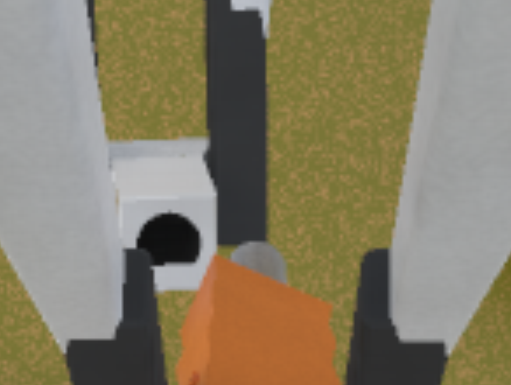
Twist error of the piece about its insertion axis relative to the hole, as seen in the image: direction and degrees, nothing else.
clockwise 23.5°

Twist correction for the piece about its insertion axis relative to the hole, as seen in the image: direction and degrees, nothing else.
counterclockwise 23.5°

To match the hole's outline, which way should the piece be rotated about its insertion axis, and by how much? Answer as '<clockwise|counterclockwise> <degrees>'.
counterclockwise 23.5

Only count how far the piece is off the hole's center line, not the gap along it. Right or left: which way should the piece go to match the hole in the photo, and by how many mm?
Left, 10.4 mm

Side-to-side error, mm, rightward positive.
10.4 mm

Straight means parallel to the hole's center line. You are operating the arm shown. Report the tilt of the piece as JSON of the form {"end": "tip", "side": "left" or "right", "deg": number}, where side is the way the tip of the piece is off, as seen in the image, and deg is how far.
{"end": "tip", "side": "right", "deg": 7.7}
